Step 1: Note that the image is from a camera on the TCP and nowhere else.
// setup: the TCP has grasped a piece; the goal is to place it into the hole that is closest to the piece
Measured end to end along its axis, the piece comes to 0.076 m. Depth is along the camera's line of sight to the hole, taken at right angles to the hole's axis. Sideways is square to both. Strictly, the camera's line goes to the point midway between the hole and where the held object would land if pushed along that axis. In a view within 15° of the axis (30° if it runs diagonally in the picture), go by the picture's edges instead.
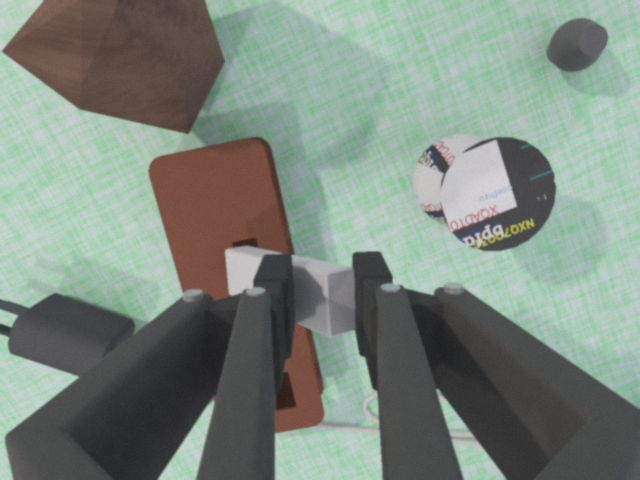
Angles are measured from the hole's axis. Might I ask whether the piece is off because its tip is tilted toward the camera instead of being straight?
No
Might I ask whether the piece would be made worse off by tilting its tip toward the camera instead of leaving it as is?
No
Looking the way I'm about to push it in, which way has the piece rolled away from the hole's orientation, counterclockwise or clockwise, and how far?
Clockwise, 10°.
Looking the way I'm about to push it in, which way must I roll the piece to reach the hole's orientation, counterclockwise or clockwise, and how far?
Counterclockwise, 10°.
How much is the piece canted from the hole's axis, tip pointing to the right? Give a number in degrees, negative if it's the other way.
-25
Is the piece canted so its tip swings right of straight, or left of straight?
Left
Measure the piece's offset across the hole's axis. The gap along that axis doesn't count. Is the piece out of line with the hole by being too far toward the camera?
No
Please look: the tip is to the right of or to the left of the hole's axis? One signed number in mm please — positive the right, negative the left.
-2.1
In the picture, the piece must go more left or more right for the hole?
More right
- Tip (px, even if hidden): (238, 270)
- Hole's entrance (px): (248, 261)
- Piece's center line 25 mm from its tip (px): (264, 278)
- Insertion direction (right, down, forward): [0.00, -0.24, 0.97]
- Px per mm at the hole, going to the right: 2.2
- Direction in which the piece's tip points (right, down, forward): [-0.56, -0.07, 0.83]
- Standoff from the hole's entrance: 12.2 mm
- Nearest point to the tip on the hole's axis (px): (244, 269)
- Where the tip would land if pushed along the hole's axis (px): (243, 262)
